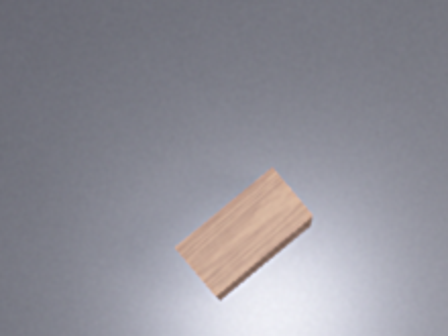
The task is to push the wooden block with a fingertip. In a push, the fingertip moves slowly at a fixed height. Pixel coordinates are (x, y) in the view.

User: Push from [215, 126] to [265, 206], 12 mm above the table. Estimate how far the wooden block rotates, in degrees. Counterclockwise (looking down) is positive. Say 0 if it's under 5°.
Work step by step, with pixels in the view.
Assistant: In the view, it goes mostly down.
The center of mass is at [245, 236].
The push's line passes right of the center of mass.
Pushing down, right of the center of mass, turns it clockwise.
Answer: -17
